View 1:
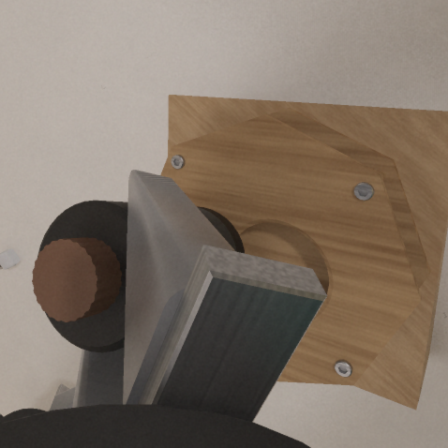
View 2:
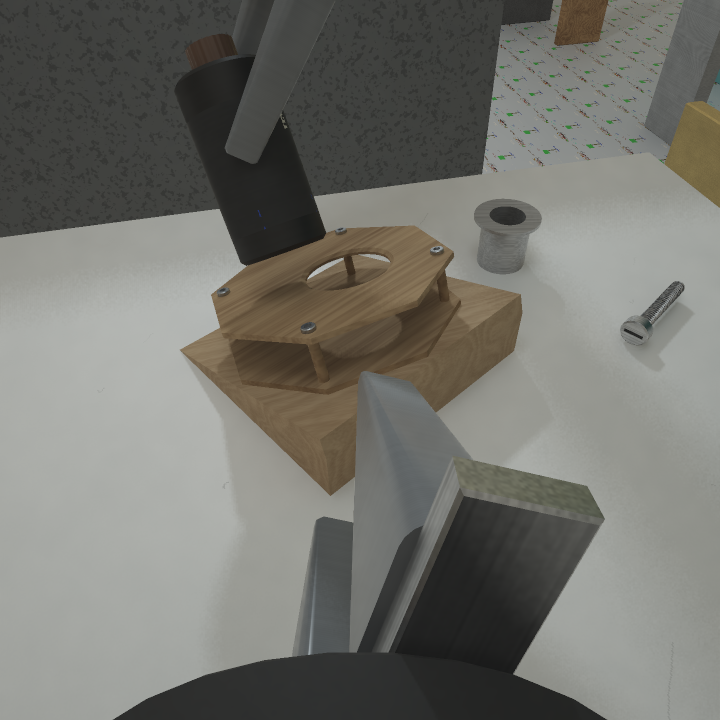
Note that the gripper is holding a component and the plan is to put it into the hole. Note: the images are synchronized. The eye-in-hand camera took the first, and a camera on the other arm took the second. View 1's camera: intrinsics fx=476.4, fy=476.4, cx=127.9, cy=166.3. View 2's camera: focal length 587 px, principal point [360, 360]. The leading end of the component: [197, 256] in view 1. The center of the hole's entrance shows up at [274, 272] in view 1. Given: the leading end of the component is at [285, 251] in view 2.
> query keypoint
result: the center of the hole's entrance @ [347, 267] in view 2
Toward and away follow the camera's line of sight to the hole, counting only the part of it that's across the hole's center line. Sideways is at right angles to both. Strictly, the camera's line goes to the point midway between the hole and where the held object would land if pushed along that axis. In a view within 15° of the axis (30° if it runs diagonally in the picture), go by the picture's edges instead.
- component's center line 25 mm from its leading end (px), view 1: [173, 260]
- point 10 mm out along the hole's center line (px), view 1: [265, 281]
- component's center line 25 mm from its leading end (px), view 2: [266, 200]
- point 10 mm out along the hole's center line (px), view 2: [342, 249]
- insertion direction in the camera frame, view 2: [0.22, 0.82, 0.52]
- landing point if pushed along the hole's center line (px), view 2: [296, 288]
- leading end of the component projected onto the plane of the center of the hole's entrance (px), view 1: [218, 242]

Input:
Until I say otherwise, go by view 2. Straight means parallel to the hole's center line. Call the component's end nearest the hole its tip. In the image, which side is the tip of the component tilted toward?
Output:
Right

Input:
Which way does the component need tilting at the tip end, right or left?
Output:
Left

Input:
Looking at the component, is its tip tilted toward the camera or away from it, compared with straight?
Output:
toward

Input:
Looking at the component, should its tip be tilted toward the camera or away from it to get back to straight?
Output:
away

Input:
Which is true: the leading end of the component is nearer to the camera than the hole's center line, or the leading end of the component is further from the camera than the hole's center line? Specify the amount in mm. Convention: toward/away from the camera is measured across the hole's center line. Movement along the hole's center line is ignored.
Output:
8 mm nearer

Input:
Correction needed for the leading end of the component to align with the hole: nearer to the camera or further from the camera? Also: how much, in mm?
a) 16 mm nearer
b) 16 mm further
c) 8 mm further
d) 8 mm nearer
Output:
c
